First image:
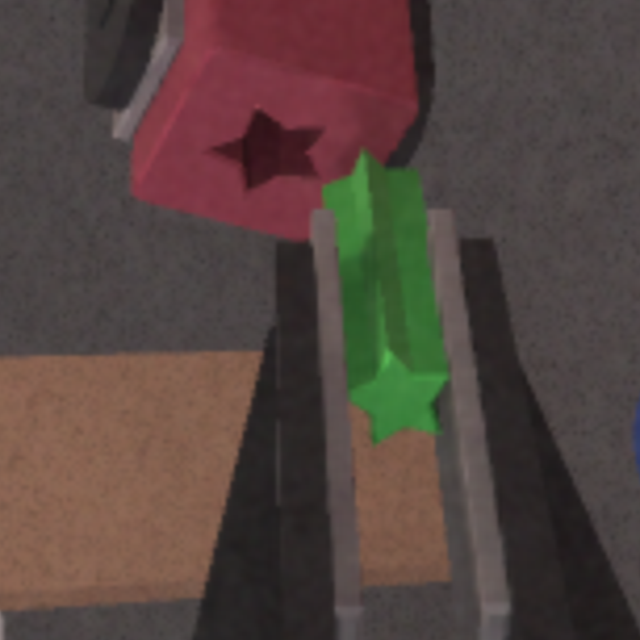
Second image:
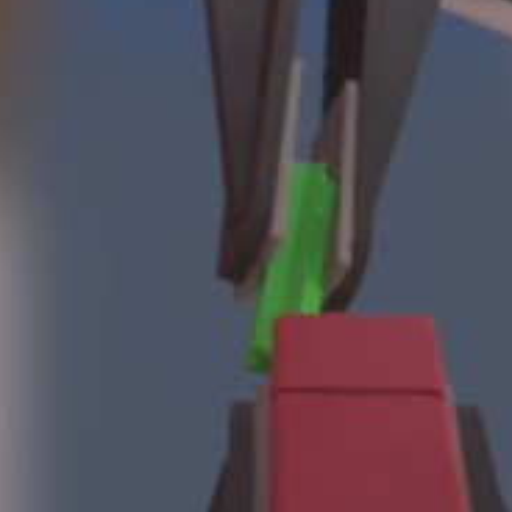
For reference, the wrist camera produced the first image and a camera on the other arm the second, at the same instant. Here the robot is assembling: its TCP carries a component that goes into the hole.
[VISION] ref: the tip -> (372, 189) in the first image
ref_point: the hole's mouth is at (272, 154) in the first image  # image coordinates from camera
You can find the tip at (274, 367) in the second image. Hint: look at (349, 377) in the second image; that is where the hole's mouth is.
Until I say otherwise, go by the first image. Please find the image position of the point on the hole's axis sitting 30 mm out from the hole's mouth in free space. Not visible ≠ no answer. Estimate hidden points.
(281, 455)
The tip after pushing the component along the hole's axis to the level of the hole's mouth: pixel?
(371, 178)
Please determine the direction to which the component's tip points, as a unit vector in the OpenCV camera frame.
[-0.01, -0.39, 0.92]
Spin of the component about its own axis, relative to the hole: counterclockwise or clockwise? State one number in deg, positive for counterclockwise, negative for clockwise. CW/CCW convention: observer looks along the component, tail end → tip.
-2.4
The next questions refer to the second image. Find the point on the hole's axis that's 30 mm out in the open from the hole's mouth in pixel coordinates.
(338, 244)
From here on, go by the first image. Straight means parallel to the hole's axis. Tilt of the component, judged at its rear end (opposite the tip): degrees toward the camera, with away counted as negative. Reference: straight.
19.8°
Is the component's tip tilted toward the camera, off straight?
No.
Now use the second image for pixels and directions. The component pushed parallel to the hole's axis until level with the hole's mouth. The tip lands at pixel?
(274, 373)
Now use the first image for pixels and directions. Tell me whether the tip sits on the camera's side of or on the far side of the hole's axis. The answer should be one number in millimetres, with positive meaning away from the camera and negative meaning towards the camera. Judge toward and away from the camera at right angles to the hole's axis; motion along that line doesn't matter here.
3
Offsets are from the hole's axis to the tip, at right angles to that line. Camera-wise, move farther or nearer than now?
Nearer
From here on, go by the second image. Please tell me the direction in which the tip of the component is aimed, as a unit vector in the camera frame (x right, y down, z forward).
[-0.15, 0.77, -0.62]
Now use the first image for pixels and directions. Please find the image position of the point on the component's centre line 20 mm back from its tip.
(388, 314)
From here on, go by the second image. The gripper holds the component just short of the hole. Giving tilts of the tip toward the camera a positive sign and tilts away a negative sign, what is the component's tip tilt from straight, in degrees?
-17.7°
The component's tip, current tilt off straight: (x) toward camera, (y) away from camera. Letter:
y
